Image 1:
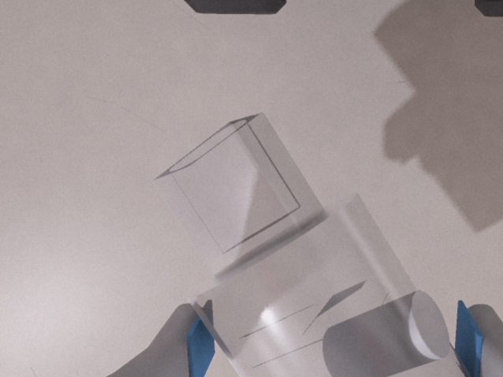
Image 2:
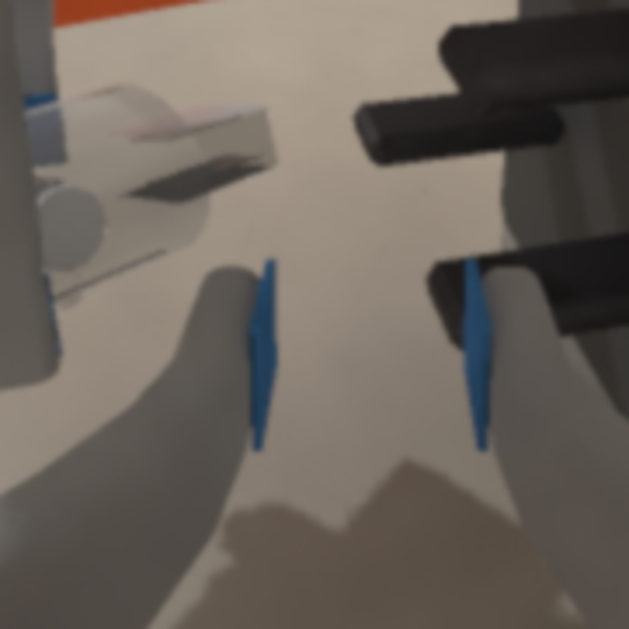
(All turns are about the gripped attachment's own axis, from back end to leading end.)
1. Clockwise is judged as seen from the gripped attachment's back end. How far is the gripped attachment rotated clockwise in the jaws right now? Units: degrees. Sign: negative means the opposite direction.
-25
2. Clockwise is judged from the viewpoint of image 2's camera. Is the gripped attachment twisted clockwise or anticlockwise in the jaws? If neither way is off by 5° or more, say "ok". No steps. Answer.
Anticlockwise
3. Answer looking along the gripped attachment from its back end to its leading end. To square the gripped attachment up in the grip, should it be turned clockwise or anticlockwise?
Clockwise
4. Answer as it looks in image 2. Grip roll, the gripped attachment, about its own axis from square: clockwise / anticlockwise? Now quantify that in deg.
25° anticlockwise
